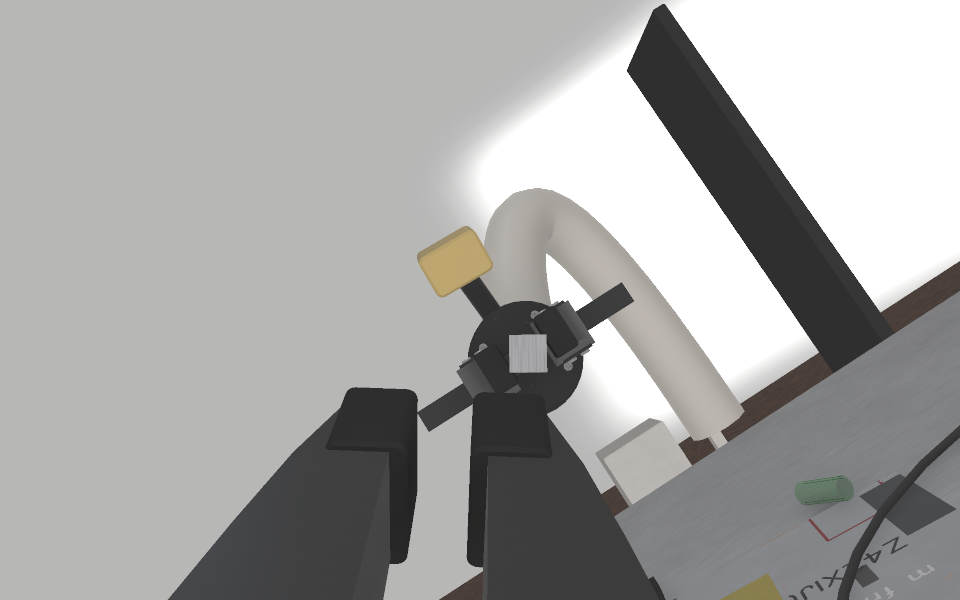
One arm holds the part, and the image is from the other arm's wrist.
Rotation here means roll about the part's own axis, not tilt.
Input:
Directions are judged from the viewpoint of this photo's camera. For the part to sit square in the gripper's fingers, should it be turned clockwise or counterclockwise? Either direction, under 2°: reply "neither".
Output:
Counterclockwise
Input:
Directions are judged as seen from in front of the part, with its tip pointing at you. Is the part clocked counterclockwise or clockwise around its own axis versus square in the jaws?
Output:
Clockwise
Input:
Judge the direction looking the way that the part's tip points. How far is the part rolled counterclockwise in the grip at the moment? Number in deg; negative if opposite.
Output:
32
